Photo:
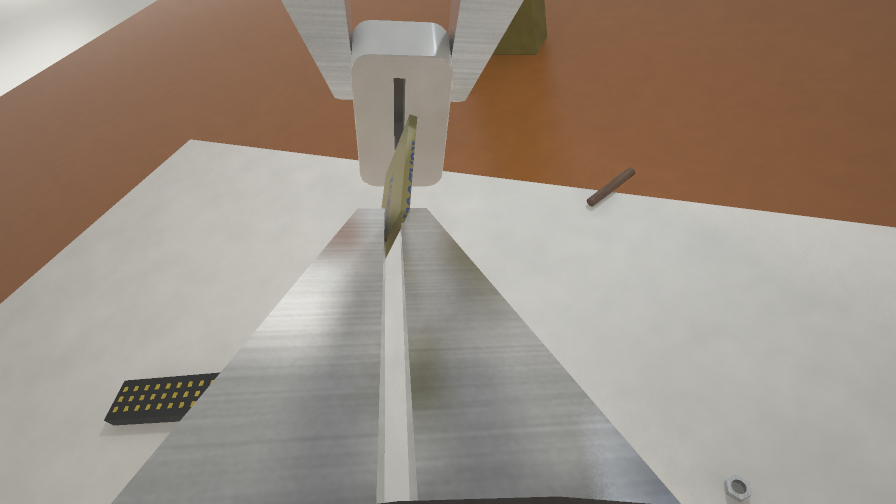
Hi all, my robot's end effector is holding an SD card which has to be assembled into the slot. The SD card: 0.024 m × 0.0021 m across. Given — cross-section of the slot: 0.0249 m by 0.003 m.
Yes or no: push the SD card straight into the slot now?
No. Swing the SD card's rear end 6 degrees right, pivoting on its leading end. Twist it 16 degrees counterclockwise, as seen from its rear end. Shift the SD card 0.3 cm toward the camera. Then push it straight in.

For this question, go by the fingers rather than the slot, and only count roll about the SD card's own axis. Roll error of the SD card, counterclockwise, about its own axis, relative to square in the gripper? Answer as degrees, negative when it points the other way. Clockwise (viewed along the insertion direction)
-16

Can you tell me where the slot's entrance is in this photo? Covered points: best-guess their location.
(399, 116)

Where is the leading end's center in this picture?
(400, 147)

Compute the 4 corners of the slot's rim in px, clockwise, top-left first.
(393, 78), (405, 78), (404, 149), (394, 149)

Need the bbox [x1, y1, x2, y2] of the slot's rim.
[393, 78, 405, 149]

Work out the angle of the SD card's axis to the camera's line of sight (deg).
43

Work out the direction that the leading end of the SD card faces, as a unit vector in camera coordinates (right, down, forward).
[0.02, -0.82, 0.57]

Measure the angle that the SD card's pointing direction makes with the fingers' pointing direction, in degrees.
23

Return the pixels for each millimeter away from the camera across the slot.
2.9

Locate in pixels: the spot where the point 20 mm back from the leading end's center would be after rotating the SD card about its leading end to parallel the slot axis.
(402, 202)

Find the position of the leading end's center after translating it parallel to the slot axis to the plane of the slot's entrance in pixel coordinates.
(399, 125)
